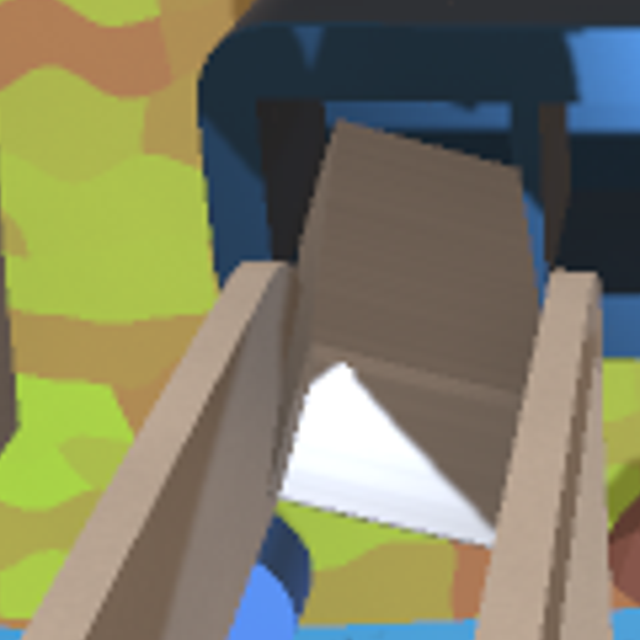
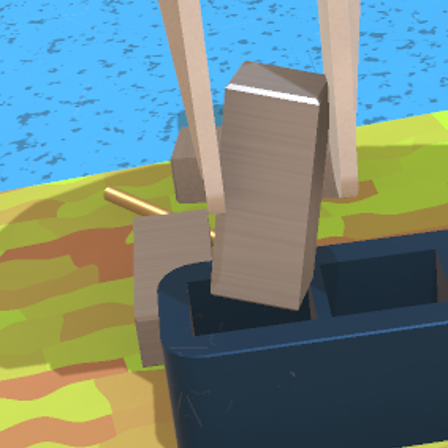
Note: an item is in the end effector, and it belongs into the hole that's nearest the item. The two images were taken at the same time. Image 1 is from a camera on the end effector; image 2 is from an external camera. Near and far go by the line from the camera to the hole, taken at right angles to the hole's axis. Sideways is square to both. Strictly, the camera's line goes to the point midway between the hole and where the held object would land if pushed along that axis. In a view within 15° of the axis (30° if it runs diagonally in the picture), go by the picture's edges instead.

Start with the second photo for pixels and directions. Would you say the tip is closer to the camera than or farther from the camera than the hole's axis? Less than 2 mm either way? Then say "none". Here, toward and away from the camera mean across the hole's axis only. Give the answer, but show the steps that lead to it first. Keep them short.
The second photo: tip at (262, 288), hole at (250, 300)
The first photo: tip at (408, 204), hole at (387, 198)
Let g be the gap along the axis, d the offset away from the second photo's camera, and s the offset to the right in the second photo
s ≈ 2.7 mm
In the second photo it looks 2.3 mm out along the axis: 0.84 g + 0.54 d = 2.3
In the first photo it looks -0.5 mm out along the axis: 0.45 g - 0.81 d - 0.38 s = -0.5
Solving: g = 2.3 mm, d = 0.6 mm
Answer: none
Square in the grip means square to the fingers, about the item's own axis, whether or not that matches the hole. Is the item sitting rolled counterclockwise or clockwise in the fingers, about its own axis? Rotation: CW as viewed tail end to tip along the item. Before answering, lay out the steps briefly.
Across its tip, its midline runs from (222, 280) to (301, 295)
Square in the fingers, that would run from (221, 287) to (302, 288)
So it's rolled about 19° clockwise
Answer: Clockwise
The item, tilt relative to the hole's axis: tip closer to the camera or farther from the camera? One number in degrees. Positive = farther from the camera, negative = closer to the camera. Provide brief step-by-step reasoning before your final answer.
If it were straight, the item would be seen about 58° from end-on
It's seen about 59° from end-on
Its tail end leans 59 - 58 = 1° farther from the camera, so its tip points closer to the camera
Answer: -1
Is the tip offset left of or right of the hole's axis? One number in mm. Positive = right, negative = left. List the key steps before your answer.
Tip at (262, 288), hole at (250, 300)
Gap along the axis ≈ 2.3 mm
Pushed straight in, it lands at (263, 297)
Its miss has a component of 12.6 px right
Scale that way ≈ 4.61 px/mm
Offset = 12.6 / 4.61 = 2.7 mm
Answer: 2.7
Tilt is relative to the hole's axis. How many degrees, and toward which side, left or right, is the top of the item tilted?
10 degrees, right
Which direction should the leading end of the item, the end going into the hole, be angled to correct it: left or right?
right
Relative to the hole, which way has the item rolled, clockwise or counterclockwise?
Clockwise
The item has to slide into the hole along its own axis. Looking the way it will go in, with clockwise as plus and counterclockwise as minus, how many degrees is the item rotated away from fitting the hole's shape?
+19°
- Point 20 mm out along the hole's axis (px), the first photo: (347, 284)
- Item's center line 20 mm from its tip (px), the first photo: (408, 289)
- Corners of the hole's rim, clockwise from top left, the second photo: (186, 282), (305, 266), (317, 319), (192, 336)
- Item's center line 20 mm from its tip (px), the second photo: (269, 207)
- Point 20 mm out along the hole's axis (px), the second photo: (241, 221)
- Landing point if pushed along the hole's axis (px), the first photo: (412, 195)
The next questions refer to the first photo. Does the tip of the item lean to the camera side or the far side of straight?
It leans to the far side, by 5°.
